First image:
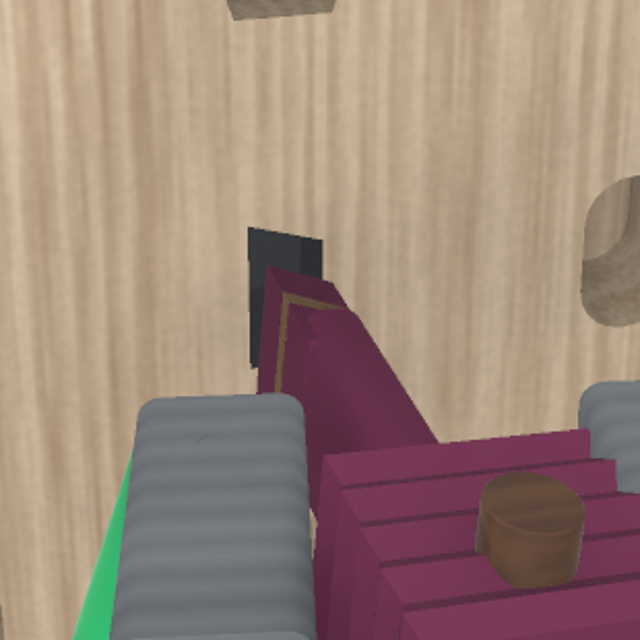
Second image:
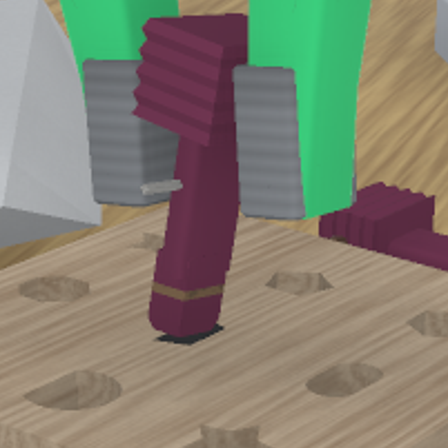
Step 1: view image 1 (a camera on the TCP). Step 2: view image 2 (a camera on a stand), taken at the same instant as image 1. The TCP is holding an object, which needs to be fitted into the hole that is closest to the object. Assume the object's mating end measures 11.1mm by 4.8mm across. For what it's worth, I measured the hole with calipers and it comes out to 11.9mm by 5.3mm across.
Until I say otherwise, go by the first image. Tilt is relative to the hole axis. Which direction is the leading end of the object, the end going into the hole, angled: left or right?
left

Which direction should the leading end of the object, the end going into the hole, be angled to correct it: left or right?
right

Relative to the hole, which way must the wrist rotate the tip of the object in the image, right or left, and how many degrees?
Right, 6.6 degrees

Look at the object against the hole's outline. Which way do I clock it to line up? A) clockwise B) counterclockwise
B

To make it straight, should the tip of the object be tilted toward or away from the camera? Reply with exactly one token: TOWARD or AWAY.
TOWARD

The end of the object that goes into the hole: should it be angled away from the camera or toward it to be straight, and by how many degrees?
Toward the camera, 4.5°

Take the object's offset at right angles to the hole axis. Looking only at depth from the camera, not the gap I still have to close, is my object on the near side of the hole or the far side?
It's on the far side.

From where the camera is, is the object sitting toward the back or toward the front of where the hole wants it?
back
